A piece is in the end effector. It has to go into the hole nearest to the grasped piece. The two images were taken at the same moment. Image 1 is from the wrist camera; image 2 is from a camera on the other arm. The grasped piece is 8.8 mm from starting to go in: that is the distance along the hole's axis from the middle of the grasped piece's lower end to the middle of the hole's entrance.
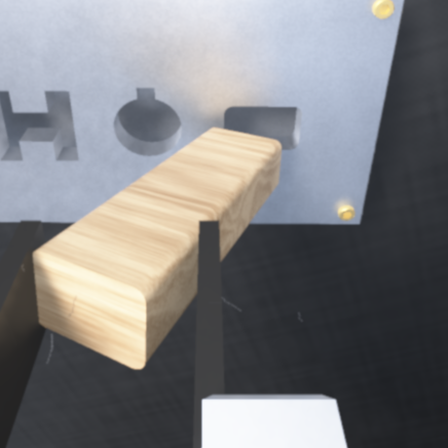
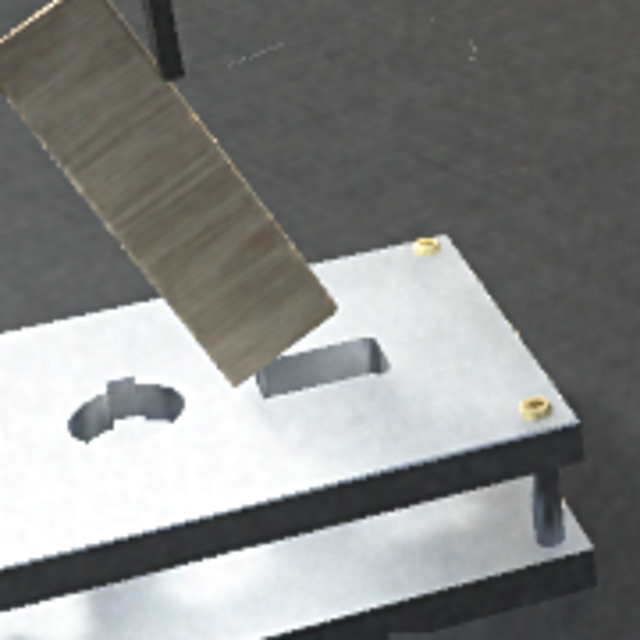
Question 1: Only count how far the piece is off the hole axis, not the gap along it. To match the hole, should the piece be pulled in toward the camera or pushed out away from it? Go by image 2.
Pushed out
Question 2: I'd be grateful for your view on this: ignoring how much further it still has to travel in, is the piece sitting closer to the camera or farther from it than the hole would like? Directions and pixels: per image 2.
closer
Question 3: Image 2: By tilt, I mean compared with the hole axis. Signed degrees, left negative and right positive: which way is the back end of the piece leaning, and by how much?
-27°
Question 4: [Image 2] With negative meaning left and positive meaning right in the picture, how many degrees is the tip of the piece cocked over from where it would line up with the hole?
27°
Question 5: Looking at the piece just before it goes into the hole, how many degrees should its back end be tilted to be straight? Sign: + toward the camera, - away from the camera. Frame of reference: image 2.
+10°
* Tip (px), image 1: [242, 157]
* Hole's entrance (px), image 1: [262, 128]
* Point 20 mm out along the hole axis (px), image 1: [270, 170]
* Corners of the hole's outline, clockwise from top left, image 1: [224, 106], [302, 106], [298, 149], [223, 149]
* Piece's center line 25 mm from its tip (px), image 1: [203, 194]
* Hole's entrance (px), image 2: [320, 367]
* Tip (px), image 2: [282, 340]
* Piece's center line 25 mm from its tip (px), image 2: [192, 223]
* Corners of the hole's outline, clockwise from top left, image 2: [249, 363], [374, 334], [393, 371], [264, 402]
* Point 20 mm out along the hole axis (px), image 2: [303, 263]
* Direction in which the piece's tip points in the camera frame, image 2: [0.56, 0.80, 0.23]
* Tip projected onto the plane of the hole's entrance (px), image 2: [290, 386]
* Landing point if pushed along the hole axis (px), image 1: [240, 139]
